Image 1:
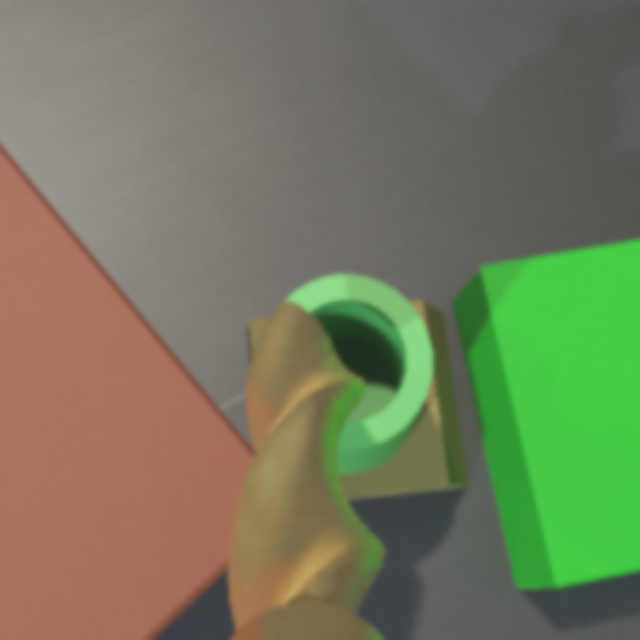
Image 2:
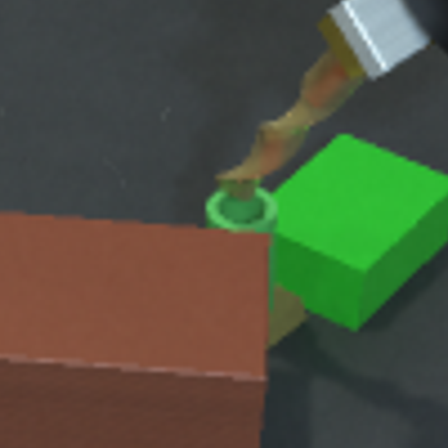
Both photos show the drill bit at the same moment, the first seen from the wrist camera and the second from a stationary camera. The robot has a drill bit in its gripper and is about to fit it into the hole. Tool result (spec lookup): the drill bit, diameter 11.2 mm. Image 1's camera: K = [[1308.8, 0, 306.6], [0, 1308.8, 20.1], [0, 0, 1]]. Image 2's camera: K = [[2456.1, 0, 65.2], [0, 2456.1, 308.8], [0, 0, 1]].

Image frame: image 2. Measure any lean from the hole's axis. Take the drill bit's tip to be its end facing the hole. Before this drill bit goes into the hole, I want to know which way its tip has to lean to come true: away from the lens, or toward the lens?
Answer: Toward the lens
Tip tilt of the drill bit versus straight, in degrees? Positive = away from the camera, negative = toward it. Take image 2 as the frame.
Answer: +21°
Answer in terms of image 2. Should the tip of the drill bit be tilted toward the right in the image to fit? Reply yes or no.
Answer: yes
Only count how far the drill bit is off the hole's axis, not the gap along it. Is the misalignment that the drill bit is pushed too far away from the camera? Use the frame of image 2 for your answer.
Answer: No
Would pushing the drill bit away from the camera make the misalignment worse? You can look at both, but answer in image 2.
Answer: No
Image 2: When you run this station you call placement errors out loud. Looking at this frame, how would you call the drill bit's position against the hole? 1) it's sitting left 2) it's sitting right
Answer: 1
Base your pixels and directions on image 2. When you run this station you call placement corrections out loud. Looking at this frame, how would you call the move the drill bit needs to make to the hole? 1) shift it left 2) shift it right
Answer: 2
